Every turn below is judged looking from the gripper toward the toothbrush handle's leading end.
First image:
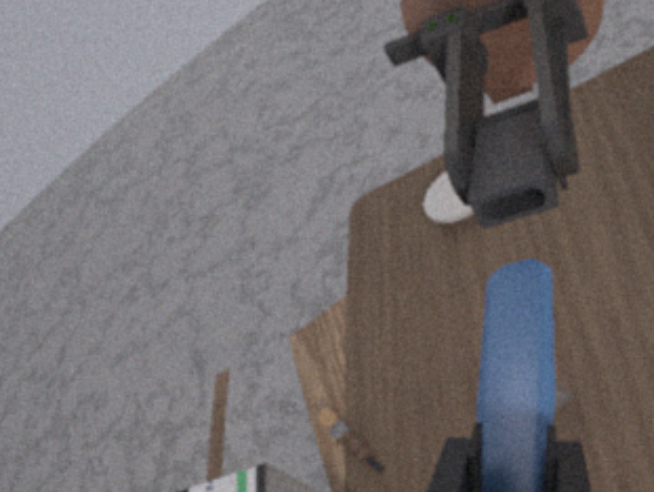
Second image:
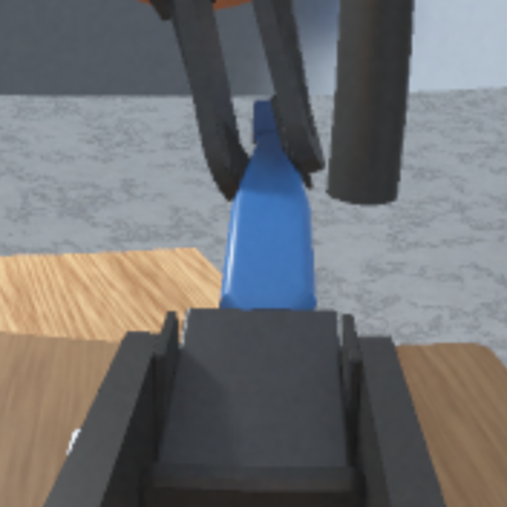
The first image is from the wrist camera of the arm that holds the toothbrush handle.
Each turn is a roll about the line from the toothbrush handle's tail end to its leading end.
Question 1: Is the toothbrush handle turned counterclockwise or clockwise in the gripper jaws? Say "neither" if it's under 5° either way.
counterclockwise

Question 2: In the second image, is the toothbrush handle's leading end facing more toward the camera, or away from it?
toward

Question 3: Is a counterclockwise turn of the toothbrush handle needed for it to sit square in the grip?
no
